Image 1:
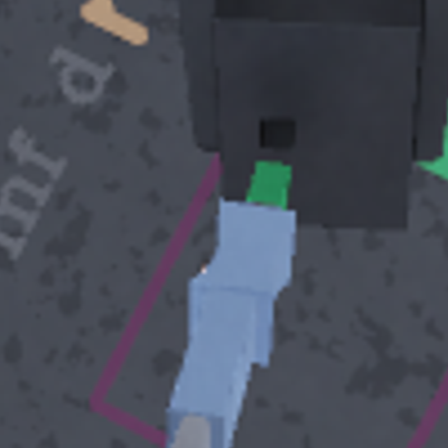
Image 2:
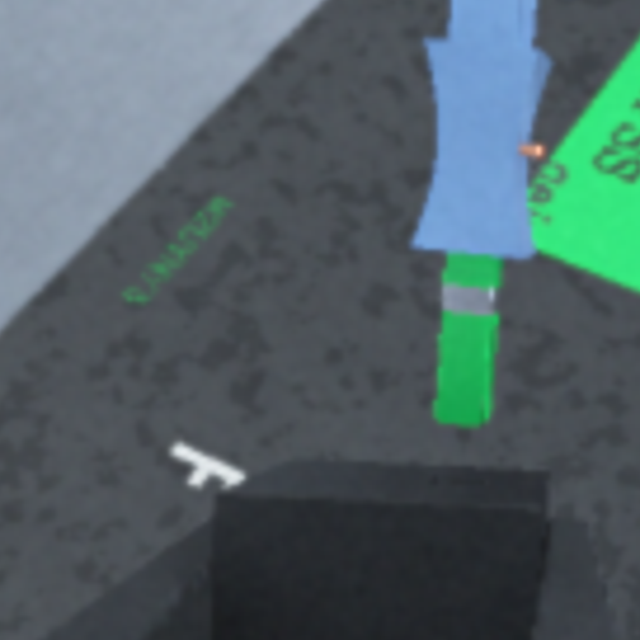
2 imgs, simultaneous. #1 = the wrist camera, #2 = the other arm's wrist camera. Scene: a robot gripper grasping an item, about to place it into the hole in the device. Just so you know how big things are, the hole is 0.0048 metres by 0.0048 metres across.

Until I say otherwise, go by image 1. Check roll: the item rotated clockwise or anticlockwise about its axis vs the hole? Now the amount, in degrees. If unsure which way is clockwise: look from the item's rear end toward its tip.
Unclear from this view: probably between 30° clockwise and 8° anticlockwise. I'd look again from closer, or from another side.
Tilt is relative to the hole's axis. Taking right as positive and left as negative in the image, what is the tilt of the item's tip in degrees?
4°
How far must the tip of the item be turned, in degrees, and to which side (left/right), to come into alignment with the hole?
4 degrees, left
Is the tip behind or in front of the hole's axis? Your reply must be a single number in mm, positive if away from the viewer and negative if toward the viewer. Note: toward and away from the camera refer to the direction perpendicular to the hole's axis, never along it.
3
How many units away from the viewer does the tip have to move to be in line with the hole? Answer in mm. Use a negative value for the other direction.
-3
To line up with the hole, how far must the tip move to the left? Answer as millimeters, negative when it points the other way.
1
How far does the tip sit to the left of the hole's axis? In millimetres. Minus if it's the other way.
-1
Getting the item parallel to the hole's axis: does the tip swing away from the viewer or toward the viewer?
Toward
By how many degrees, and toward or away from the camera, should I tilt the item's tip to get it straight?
6 degrees, toward the camera.
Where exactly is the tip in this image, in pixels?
(274, 176)
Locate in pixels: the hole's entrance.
(277, 133)
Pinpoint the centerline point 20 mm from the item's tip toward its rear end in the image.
(248, 264)
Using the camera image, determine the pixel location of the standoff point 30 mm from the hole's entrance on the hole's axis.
(250, 287)
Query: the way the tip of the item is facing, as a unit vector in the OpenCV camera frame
[0.13, -0.69, 0.71]
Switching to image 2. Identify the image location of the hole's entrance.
(458, 481)
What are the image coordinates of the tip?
(462, 421)
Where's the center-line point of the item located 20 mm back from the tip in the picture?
(480, 194)
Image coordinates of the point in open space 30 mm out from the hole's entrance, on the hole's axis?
(471, 133)
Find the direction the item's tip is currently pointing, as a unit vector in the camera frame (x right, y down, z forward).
[-0.10, 0.96, 0.25]
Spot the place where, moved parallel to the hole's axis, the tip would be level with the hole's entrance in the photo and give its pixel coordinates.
(460, 478)
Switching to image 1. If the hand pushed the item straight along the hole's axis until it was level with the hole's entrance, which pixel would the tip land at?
(278, 152)
